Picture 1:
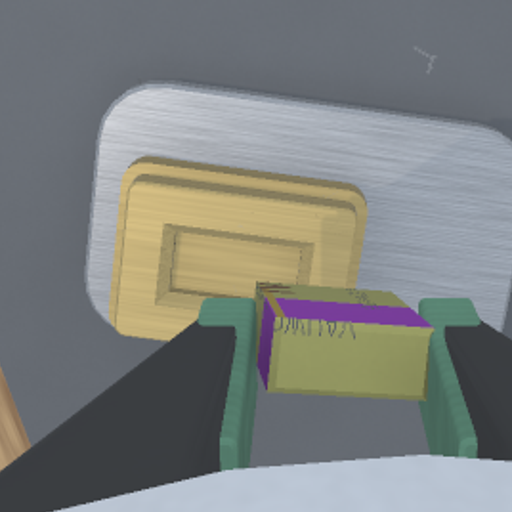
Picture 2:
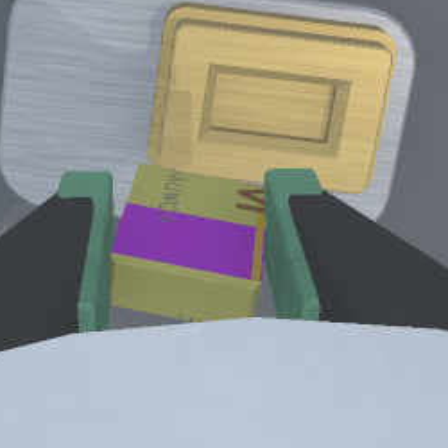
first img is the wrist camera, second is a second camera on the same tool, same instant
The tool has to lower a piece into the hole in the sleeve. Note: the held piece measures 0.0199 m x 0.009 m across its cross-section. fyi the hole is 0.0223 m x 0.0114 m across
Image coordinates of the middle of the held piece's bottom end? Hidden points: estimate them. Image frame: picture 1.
x=320, y=316
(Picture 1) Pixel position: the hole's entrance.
x=234, y=274
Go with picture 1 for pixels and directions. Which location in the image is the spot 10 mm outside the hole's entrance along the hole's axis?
x=229, y=298
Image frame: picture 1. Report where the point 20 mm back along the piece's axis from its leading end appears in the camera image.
x=350, y=357
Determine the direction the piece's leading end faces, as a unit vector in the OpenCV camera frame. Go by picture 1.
[-0.17, -0.03, 0.99]
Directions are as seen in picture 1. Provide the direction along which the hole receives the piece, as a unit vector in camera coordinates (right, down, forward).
[0.00, -0.22, 0.98]
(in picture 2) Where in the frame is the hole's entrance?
x=274, y=111
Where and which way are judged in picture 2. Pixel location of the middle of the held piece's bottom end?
x=200, y=195
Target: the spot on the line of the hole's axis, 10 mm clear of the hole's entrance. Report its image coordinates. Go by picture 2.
x=281, y=132
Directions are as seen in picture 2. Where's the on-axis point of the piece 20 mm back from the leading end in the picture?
x=182, y=287
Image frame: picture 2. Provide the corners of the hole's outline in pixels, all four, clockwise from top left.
x=218, y=75, x=339, y=89, x=328, y=147, x=209, y=133
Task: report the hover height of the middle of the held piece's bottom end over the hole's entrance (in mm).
25.1 mm
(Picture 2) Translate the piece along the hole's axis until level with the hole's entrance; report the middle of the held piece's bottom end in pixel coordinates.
x=194, y=133
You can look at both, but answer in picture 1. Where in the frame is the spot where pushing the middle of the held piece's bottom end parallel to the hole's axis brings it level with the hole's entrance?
x=318, y=252
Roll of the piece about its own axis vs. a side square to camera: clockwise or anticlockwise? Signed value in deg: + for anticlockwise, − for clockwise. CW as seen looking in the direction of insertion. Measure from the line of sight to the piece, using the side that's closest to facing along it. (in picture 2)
2
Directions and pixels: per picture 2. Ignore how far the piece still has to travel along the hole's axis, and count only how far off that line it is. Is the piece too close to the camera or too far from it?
Too far
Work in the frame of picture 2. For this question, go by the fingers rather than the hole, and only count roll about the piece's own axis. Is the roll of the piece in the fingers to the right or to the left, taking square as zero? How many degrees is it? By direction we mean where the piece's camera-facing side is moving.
right, 6°
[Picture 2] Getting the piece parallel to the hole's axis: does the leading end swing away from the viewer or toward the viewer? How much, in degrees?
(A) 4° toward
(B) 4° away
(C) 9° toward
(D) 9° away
D
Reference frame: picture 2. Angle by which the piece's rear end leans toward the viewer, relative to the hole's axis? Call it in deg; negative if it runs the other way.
-9
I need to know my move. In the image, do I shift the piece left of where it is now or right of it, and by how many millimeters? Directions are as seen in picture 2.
Right of it, 15.2 mm
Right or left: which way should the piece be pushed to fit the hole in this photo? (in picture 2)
It should be pushed to the right.
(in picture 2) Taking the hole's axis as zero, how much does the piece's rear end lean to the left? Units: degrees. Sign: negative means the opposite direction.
12
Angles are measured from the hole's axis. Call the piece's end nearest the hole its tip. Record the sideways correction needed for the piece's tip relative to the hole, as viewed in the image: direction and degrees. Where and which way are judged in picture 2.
Left, 12°
